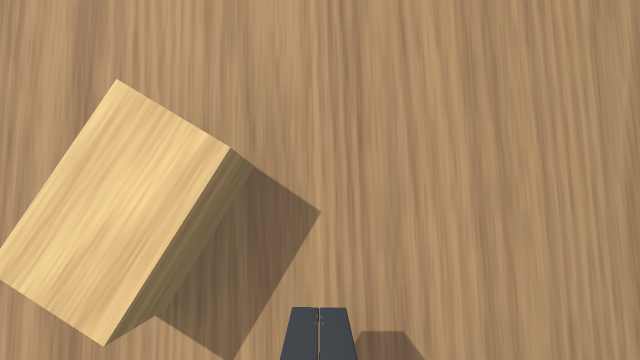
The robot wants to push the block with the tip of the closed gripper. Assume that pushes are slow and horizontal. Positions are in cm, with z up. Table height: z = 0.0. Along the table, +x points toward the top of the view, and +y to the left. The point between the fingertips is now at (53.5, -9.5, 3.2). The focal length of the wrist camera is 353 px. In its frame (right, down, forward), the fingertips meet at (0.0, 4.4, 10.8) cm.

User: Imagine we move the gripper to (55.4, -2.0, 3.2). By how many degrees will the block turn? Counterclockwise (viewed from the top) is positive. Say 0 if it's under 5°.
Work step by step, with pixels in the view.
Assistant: The push goes from (319, 324) to (77, 263).
In the view, it goes mostly left.
The center of mass is at (143, 209). Projected to the push's height, it's at (125, 208).
The push's line passes below the center of mass.
Pushing left, below the center of mass, turns it clockwise.
Answer: -41
